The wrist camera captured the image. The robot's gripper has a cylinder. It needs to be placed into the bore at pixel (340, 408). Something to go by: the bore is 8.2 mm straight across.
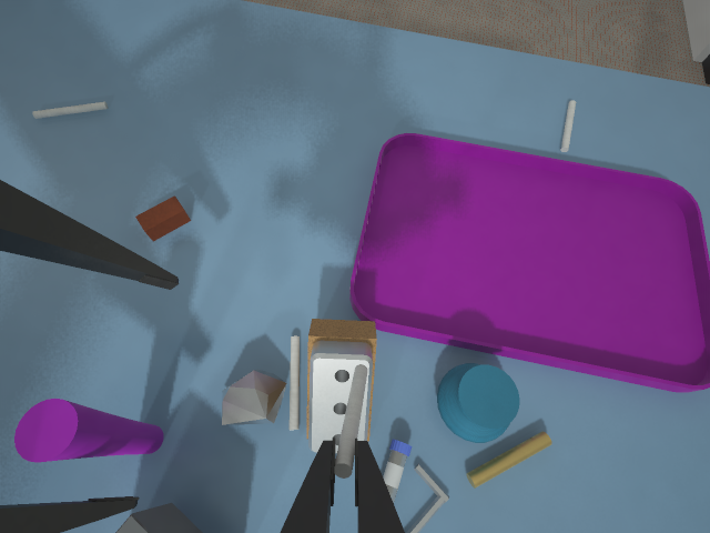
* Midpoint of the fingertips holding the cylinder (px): (345, 450)
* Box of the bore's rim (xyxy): [333, 402, 347, 414]
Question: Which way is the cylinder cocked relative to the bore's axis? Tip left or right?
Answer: Right
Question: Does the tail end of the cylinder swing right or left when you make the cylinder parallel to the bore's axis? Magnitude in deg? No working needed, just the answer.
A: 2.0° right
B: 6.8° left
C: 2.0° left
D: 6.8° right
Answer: D
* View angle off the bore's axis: 37.6°
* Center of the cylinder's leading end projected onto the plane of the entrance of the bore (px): (360, 338)
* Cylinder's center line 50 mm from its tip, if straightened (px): (363, 451)
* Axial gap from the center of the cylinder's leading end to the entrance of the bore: 30 mm
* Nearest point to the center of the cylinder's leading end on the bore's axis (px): (338, 447)
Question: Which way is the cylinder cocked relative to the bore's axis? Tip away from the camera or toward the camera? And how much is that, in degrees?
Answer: 0.0°
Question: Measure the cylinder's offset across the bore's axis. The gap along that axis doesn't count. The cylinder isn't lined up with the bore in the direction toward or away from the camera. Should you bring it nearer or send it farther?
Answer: Farther
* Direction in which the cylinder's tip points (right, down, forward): [0.12, -0.31, 0.94]
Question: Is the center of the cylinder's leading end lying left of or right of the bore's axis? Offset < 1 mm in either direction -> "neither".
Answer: Right
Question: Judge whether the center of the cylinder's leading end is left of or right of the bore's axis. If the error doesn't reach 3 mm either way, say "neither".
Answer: Right
